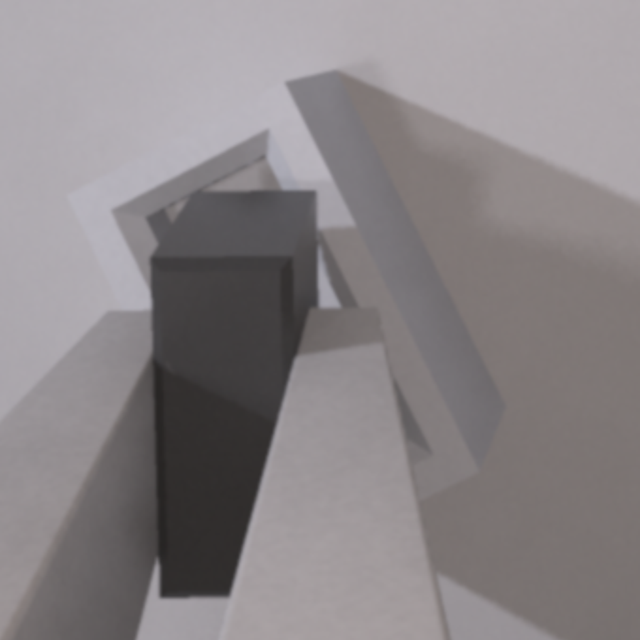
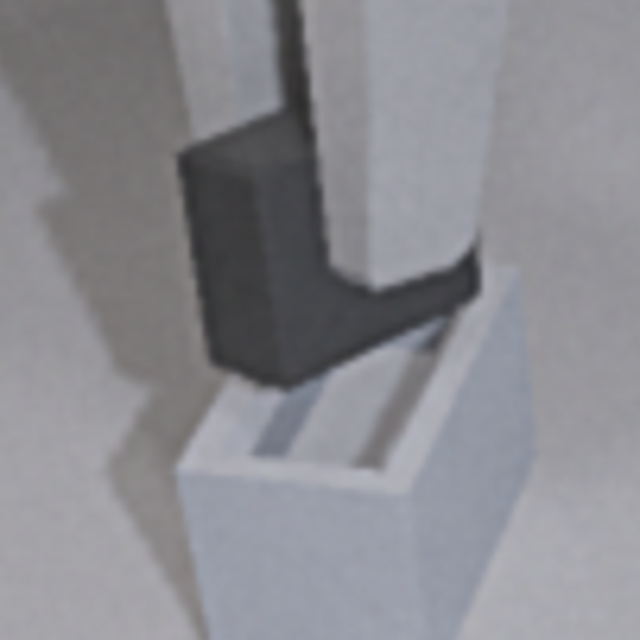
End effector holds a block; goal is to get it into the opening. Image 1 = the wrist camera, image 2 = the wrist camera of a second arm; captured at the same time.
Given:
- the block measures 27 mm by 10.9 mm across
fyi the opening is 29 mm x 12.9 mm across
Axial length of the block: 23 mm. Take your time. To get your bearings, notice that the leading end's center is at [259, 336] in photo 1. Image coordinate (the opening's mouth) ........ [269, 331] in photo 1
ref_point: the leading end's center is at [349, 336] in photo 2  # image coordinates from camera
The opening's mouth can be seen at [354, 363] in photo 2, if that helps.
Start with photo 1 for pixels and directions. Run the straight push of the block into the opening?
No. Tilt the block's rear end 7° left and 7° up in the image, pivoting on its leading end. Twist it 27° counterclockwise, as seen from its rear end. Then guide it straight in.
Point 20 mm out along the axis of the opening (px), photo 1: [211, 380]
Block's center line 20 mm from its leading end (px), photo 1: [229, 418]
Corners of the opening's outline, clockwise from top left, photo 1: [138, 220], [260, 157], [403, 444], [279, 506]
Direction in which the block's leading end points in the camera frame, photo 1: [0.00, -0.09, 1.00]
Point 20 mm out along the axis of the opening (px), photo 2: [329, 190]
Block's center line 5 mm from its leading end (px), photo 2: [343, 289]
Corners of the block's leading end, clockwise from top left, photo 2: [222, 371], [408, 282], [471, 302], [286, 394]
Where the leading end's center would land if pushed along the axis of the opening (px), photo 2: [353, 365]
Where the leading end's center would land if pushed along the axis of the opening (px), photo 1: [268, 328]
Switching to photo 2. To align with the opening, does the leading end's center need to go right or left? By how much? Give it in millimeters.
Right, 0.1 mm
